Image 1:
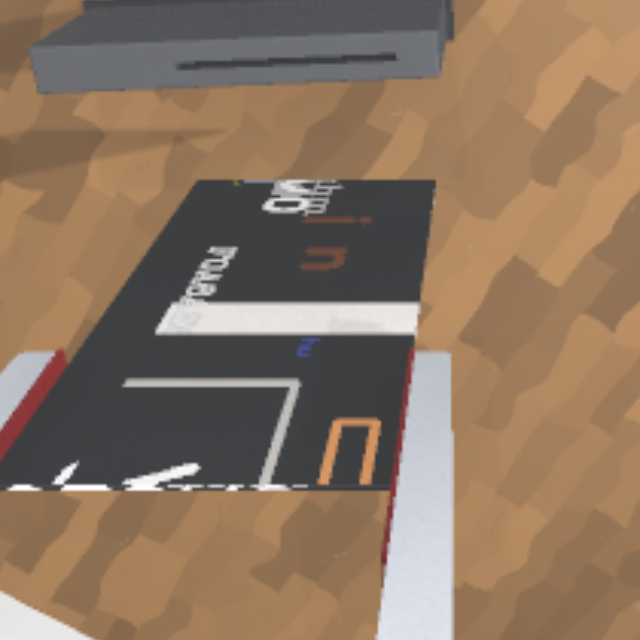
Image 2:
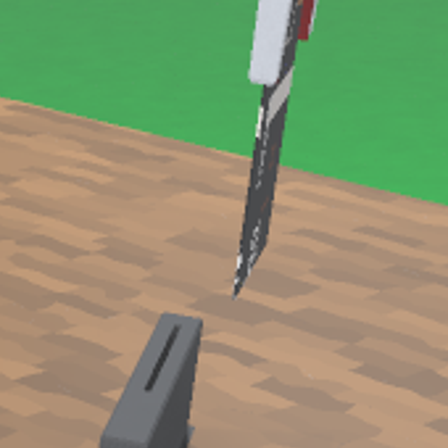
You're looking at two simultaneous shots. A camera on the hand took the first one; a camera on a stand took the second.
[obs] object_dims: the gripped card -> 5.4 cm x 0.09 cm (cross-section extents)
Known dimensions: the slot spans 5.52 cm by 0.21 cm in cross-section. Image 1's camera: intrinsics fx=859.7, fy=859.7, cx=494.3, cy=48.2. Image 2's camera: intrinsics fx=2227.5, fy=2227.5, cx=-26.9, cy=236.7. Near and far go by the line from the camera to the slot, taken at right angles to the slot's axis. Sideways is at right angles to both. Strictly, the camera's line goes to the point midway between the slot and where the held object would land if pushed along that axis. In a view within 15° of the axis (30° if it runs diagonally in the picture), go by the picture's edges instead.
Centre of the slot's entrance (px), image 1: (286, 61)
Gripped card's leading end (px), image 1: (316, 181)
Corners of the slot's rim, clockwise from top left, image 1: (176, 62), (395, 53), (395, 61), (177, 70)
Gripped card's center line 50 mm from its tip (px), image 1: (259, 318)
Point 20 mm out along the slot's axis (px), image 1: (265, 91)
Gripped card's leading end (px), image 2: (249, 270)
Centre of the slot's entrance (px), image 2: (163, 356)
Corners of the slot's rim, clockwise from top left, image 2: (174, 325), (181, 326), (151, 391), (143, 389)
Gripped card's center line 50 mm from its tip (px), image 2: (275, 101)
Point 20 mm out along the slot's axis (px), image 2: (172, 291)
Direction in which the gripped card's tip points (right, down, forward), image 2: [-0.10, 0.94, 0.32]
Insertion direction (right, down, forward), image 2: [-0.10, 0.94, 0.32]
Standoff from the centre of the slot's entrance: 26 mm
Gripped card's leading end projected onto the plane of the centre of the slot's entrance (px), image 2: (237, 356)
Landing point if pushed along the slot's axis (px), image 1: (337, 133)
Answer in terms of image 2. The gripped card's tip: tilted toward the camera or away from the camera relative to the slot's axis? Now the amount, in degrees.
0.0°
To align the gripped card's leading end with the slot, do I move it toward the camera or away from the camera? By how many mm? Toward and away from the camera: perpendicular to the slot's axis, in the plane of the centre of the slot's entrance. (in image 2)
Toward, 9 mm
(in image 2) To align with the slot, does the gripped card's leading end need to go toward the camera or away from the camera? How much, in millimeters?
Toward, 9 mm
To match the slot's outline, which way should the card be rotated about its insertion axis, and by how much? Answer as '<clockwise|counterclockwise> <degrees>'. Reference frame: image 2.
counterclockwise 2.5
